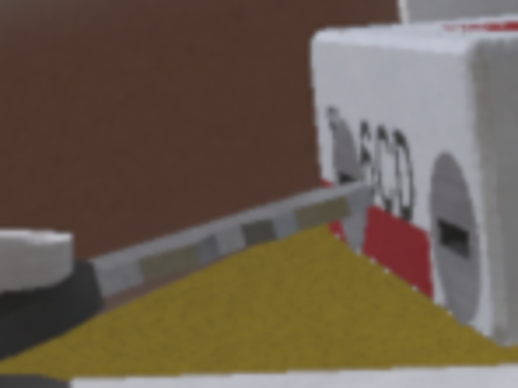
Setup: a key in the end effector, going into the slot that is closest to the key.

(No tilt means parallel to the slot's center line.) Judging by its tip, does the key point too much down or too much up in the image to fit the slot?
up
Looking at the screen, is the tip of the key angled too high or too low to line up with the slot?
Too high
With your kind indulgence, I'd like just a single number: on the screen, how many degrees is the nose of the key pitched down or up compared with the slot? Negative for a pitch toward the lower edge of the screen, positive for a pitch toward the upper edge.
+10°
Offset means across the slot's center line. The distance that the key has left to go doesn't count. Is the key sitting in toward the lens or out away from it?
out
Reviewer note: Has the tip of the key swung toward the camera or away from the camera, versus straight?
The tip has swung 6° away from the camera.
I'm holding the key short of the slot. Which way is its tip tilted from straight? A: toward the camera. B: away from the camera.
B
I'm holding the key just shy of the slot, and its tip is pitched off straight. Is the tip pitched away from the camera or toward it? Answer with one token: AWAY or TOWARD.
AWAY
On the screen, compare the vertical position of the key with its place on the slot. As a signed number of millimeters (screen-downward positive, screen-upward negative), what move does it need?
+4.8 mm
